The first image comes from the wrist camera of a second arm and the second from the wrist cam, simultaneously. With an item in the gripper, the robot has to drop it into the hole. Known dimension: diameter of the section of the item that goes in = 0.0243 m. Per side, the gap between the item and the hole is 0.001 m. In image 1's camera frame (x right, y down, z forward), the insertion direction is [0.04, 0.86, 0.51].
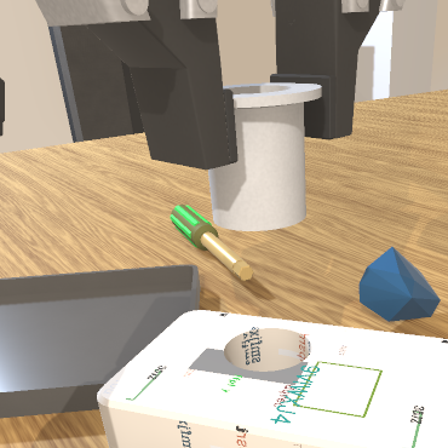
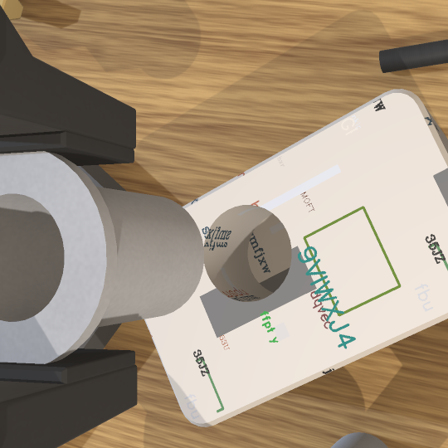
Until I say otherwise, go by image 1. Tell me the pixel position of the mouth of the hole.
(267, 348)

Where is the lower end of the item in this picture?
(259, 216)

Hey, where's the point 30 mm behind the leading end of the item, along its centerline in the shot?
(251, 90)

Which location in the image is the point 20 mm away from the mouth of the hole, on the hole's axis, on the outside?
(263, 286)

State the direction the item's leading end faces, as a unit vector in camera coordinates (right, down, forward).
[0.05, 0.86, 0.51]

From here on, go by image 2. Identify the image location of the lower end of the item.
(150, 256)

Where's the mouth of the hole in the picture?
(246, 253)

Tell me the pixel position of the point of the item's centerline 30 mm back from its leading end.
(11, 257)

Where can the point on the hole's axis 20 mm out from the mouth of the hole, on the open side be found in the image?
(204, 253)

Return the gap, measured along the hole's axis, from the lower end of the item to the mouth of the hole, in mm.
40 mm

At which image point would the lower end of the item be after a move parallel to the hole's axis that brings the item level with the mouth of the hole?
(249, 255)

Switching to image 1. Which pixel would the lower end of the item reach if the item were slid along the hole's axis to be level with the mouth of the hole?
(268, 349)

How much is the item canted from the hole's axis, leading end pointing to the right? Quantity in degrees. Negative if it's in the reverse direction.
0.2

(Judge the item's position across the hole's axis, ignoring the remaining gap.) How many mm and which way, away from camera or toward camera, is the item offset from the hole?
1 mm toward the camera.

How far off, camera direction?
1 mm too close to the camera.

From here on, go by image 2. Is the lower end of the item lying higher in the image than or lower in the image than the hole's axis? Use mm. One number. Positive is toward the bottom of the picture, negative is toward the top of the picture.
1

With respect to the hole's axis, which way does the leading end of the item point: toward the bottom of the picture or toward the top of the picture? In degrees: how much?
0.0°
